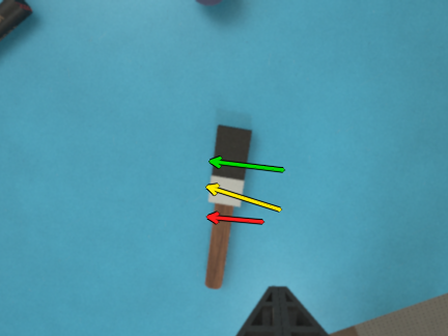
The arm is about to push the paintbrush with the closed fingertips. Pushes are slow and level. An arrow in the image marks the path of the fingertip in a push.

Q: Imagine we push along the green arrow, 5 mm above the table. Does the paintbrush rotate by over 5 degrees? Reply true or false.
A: true

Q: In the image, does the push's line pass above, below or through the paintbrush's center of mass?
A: Above it
